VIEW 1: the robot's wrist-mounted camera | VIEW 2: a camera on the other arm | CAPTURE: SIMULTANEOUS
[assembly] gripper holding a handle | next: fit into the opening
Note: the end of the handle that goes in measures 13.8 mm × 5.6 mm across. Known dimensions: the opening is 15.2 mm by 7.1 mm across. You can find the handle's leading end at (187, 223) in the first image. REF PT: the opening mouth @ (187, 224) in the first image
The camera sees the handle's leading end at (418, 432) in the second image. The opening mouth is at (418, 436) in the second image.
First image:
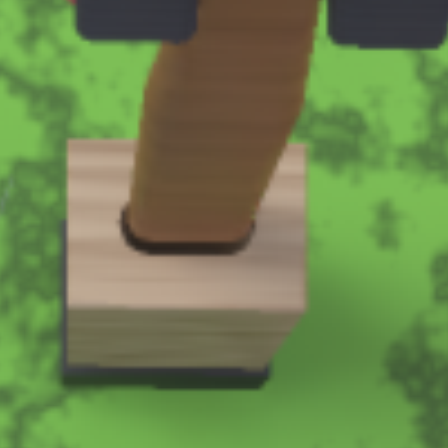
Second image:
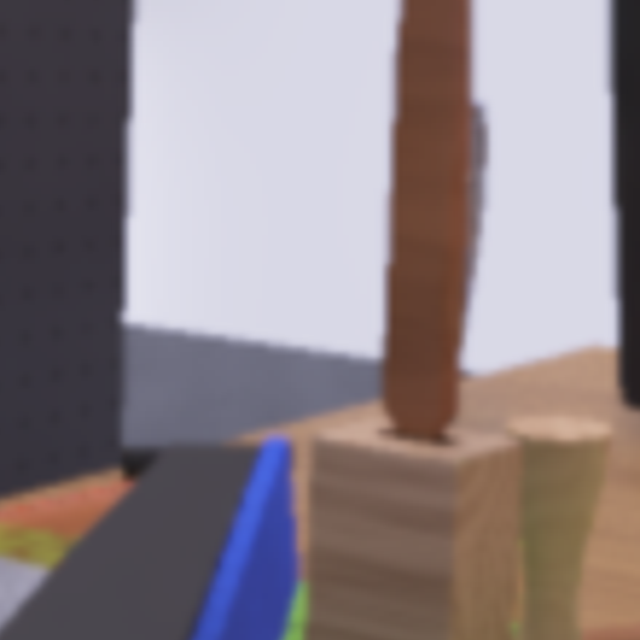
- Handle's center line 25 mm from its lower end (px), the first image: (200, 176)
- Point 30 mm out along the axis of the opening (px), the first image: (203, 167)
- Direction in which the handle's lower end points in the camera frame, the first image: [-0.06, -0.02, 1.00]
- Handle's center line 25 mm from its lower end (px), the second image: (425, 272)
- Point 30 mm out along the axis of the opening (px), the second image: (426, 244)
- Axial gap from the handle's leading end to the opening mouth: 1 mm
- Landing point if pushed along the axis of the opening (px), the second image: (418, 436)
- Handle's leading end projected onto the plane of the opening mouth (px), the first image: (187, 224)

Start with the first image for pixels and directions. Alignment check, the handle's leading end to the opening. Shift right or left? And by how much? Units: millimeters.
0 mm
